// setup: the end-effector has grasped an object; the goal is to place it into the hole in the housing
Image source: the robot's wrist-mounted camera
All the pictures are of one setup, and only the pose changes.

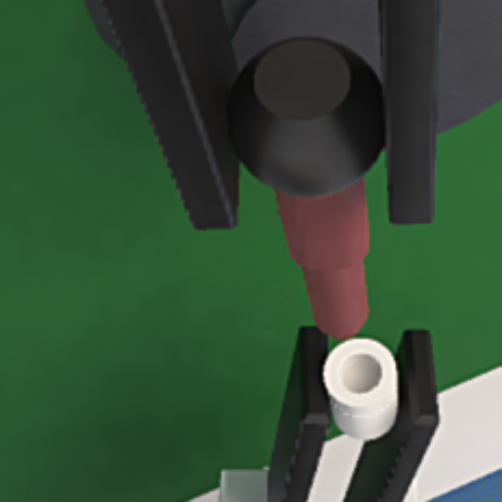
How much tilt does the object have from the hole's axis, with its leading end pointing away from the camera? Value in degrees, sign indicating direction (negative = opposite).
0
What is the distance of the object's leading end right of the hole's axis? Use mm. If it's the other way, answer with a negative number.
-1.9
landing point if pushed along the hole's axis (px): [346, 351]

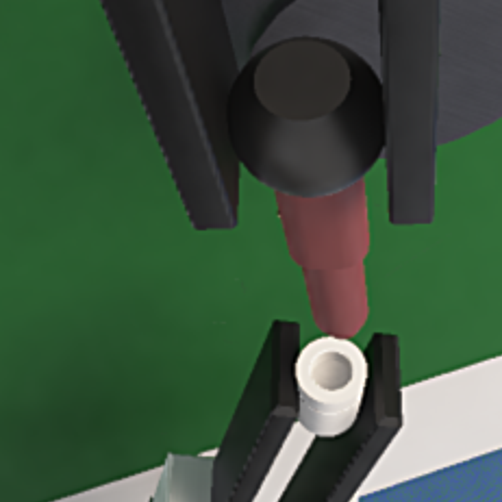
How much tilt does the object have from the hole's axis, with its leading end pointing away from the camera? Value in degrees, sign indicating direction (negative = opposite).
1
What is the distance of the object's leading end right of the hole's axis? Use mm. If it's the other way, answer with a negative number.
0.6
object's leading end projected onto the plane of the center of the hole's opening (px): [336, 361]

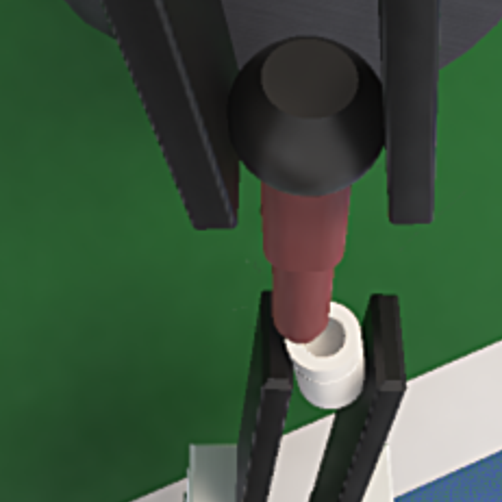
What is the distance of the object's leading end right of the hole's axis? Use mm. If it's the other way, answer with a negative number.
-3.6
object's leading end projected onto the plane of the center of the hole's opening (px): [303, 338]

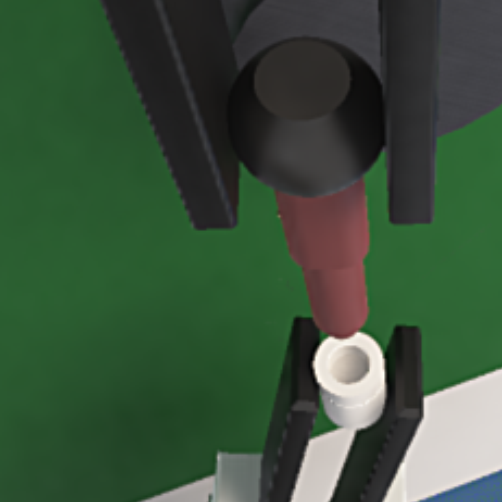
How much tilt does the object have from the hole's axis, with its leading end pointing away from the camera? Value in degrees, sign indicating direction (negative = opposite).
0
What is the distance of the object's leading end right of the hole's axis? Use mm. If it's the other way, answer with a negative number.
0.0
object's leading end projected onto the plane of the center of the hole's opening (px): [348, 363]

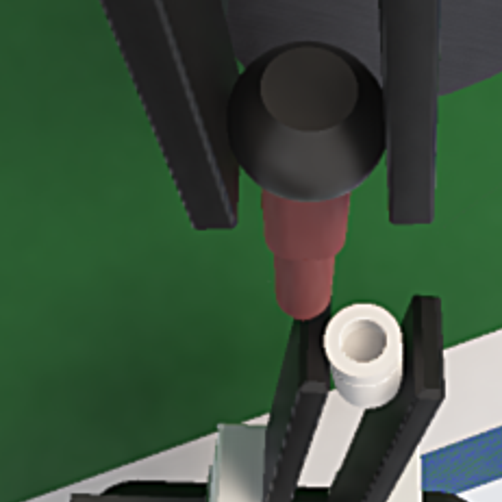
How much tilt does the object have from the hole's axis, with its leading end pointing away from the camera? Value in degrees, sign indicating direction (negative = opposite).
2
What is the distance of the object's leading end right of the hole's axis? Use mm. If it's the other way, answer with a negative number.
-9.2
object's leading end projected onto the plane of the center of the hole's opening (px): [303, 303]

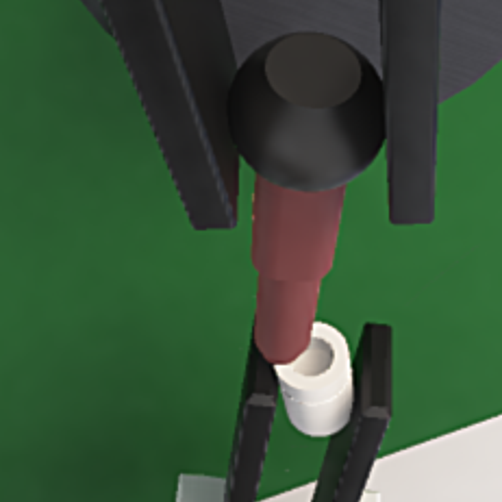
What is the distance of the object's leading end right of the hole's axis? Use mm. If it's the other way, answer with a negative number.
-4.9
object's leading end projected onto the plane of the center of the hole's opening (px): [285, 365]

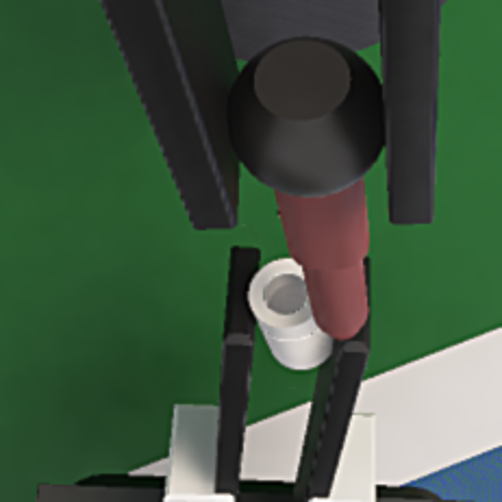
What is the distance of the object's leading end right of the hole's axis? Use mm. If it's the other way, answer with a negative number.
8.0
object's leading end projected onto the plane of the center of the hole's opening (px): [342, 322]

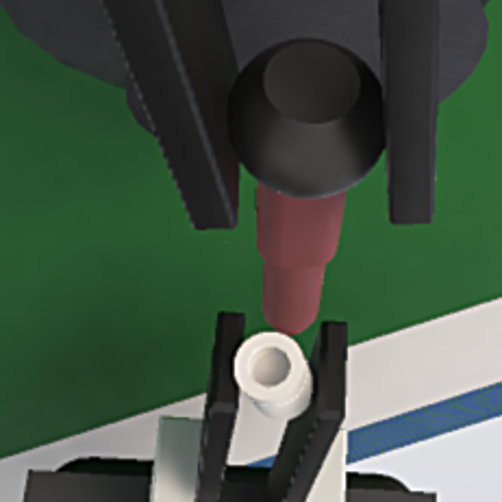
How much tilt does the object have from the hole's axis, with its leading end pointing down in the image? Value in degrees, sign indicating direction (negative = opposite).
6
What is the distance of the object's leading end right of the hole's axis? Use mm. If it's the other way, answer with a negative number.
6.2
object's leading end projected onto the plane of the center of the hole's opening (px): [301, 345]
